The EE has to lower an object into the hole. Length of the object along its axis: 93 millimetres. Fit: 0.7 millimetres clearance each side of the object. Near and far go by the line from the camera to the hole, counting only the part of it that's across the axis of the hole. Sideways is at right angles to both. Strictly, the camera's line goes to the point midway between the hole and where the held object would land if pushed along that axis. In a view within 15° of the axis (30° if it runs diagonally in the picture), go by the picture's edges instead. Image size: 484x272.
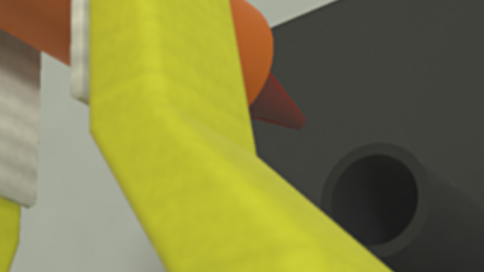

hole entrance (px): (373, 199)
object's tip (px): (299, 122)
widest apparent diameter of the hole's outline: 94 px
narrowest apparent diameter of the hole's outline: 84 px
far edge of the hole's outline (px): (339, 176)
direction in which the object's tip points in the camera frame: [0.66, 0.42, 0.63]
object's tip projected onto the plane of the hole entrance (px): (299, 122)
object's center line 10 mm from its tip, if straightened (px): (257, 95)
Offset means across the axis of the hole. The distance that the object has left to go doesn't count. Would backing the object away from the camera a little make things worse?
Yes
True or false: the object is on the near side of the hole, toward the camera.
False
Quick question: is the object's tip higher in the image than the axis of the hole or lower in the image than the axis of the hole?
higher
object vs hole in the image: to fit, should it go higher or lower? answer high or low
low
